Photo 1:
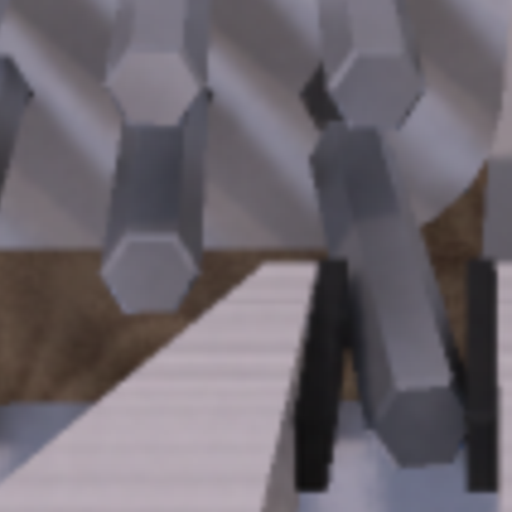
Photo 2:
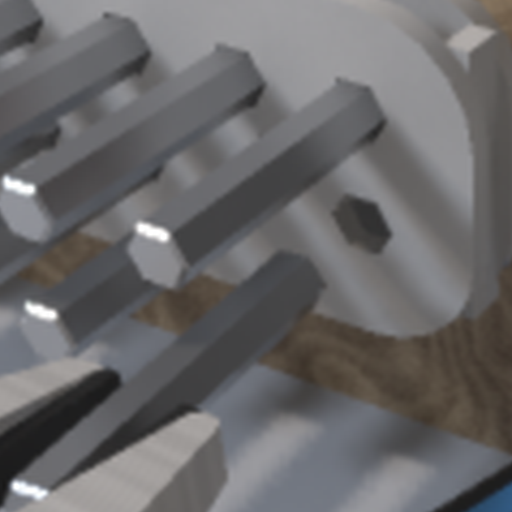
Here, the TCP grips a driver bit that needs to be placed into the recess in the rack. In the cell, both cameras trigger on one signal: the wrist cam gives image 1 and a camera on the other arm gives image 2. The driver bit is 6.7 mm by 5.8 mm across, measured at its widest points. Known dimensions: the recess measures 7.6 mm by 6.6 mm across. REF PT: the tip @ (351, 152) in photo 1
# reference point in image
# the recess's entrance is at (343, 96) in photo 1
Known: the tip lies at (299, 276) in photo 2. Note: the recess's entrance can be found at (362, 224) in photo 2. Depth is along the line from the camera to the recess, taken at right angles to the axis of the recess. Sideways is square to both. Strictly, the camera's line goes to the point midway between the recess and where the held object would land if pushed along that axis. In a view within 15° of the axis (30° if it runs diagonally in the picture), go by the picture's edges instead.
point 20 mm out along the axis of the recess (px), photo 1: (358, 210)

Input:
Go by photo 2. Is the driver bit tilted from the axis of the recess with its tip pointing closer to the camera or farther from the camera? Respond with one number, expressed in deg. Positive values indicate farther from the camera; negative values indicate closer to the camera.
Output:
+3
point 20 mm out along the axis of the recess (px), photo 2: (239, 327)
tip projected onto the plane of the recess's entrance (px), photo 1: (343, 95)
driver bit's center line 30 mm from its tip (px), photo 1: (406, 359)
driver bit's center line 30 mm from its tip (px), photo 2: (95, 461)
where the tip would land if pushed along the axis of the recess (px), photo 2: (362, 223)

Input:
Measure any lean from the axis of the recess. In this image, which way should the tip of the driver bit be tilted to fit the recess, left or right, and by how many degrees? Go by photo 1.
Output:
Right, 3 degrees
